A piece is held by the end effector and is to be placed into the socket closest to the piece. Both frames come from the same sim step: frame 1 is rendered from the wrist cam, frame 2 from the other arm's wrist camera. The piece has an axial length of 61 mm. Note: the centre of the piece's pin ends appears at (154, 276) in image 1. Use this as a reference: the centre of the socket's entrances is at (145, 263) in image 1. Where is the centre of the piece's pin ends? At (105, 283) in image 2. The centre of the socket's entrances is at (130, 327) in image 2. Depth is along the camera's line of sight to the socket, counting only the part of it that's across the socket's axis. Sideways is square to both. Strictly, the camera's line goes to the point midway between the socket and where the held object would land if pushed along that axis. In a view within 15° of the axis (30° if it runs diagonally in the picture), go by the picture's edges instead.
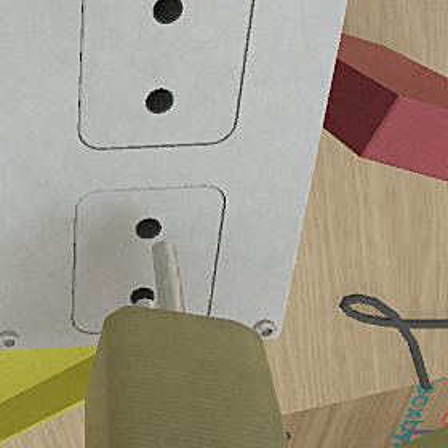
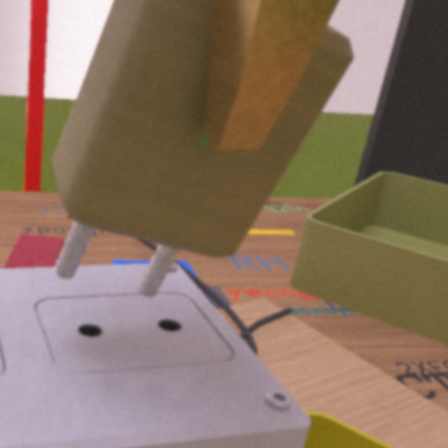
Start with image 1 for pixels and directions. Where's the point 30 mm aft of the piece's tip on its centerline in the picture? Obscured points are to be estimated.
(171, 436)
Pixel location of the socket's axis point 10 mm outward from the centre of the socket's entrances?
(160, 296)
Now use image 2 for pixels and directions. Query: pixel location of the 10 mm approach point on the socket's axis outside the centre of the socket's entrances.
(135, 288)
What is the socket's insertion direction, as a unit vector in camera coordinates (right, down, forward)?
[-0.08, 0.89, 0.44]
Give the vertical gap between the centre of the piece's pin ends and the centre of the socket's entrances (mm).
13 mm
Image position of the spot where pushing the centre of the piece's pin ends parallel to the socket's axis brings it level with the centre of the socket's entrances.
(100, 336)
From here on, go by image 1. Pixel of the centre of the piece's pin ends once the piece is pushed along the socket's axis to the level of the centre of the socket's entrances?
(134, 235)
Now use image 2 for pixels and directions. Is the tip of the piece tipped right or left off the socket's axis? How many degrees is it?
left, 17.3°
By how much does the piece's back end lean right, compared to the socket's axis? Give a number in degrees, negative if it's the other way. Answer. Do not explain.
17.3
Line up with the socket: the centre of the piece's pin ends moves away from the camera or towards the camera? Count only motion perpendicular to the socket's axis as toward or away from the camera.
away
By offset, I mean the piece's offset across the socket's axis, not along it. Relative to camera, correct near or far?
Far
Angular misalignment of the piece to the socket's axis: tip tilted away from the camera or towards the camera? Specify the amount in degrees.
away, 6.0°
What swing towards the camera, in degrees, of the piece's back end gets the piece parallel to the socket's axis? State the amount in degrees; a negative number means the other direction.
-6.0
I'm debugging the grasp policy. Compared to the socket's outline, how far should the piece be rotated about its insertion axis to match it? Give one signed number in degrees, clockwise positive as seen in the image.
-3.1°
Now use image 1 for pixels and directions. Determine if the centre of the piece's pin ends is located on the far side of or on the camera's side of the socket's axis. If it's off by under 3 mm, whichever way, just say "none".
camera's side
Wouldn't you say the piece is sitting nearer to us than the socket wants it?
Yes
